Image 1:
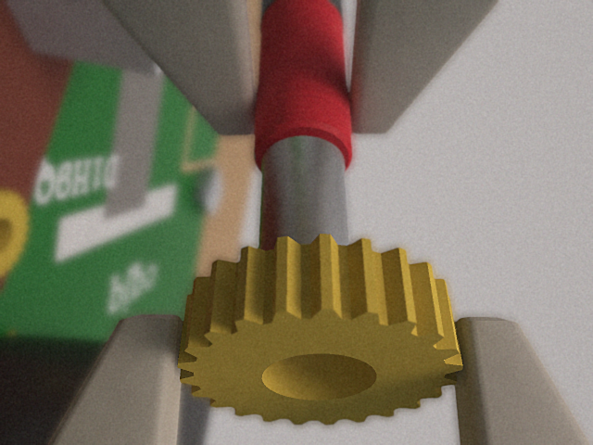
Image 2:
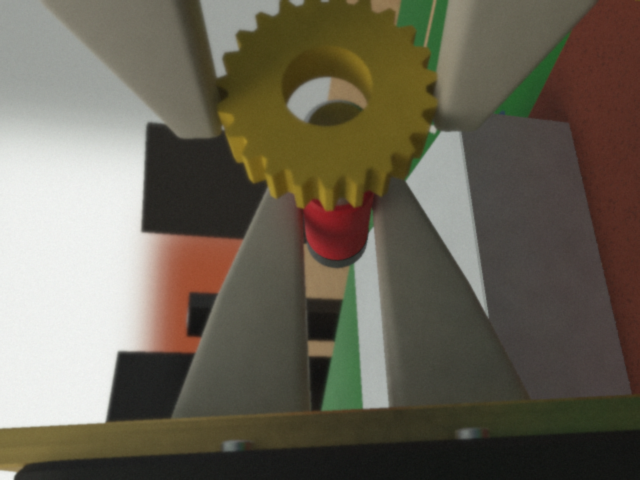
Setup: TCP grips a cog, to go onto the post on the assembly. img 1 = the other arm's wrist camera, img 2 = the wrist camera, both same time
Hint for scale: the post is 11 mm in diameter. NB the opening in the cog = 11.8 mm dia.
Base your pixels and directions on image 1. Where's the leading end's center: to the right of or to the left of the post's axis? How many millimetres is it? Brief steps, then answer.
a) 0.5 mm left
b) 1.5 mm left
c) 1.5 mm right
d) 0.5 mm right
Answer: Leading end at (317, 311), post at (304, 277)
Gap along the axis ≈ 4.3 mm
Pushed straight on, it lands at (316, 278)
Its miss has a component of 12.6 px to the right
Scale that way ≈ 8.68 px/mm
Offset = 12.6 / 8.68 = 1.5 mm
Final answer: c
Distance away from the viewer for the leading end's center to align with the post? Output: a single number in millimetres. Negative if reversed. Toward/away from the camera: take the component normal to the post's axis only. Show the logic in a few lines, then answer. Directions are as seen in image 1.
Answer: Image 1: leading end at (317, 311), post at (304, 277)
Image 2: leading end at (327, 114), post at (337, 129)
Let g be the gap along the axis, d the offset away from image 1's camera, and s the offset to the right in image 1
s ≈ 1.5 mm
In image 1 it looks 3.7 mm out along the axis: 0.85 g + 0.52 d - 0.01 s = 3.7
In image 2 it looks 2.1 mm out along the axis: 0.46 g + 0.88 d - 0.07 s = 2.1
Solving: g = 4.2 mm, d = 0.3 mm
Final answer: -0.3
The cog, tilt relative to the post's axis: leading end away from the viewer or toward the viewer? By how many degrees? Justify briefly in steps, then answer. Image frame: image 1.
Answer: Leading end at (317, 311)
10 mm back along its center line: (319, 398)
If it were straight, that would be at (319, 399)
The difference has a component of 0.5 px toward the viewer
At about 3.6 px/mm, that's 0.5 / 3.6 = 0.1 mm
Its rear end leans asin(0.1 / 10) = 1° that way, so its leading end points away from the viewer
Final answer: 1° away
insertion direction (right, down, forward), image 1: [0.00, -0.80, 0.60]
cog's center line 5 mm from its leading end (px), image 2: (327, 96)
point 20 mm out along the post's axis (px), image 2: (338, 49)
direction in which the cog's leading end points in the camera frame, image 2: [0.02, 0.29, 0.96]
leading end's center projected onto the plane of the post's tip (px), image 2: (327, 128)
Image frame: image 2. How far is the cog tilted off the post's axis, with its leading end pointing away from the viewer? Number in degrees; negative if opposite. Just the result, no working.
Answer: +1
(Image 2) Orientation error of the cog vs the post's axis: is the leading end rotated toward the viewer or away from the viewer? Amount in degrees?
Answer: 1° away
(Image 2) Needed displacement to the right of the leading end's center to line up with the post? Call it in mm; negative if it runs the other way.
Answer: +1.5
